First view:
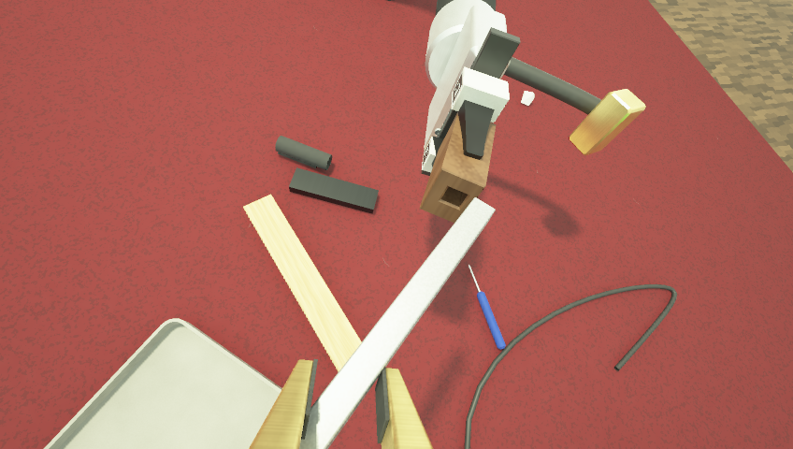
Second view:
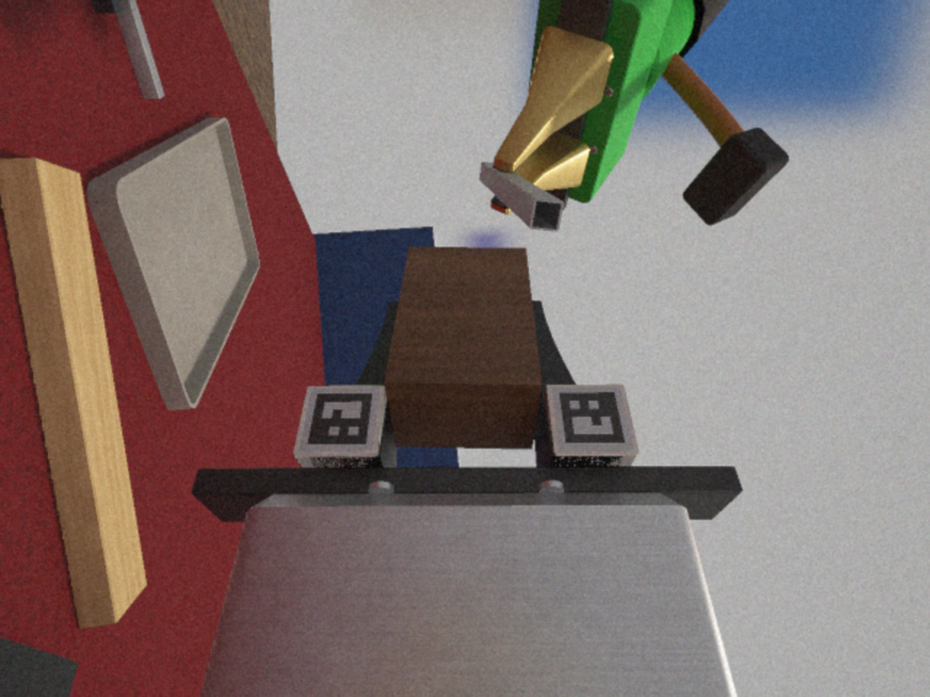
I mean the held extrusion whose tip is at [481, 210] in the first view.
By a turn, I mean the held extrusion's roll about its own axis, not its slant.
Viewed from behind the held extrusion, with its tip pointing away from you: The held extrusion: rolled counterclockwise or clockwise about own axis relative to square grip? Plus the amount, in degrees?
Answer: 11 degrees counterclockwise
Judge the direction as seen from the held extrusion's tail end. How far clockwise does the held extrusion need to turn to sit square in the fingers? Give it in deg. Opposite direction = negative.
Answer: 11
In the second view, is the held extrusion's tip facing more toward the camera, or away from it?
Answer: Toward
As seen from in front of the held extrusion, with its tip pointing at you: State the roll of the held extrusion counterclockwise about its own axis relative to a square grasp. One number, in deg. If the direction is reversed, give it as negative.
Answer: -11
